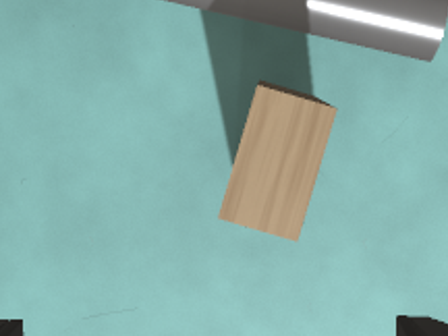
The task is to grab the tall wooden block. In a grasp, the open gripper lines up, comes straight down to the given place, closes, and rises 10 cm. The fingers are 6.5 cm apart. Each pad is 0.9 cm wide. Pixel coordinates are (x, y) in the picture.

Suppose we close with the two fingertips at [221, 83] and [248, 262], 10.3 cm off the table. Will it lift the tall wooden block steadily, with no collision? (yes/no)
no
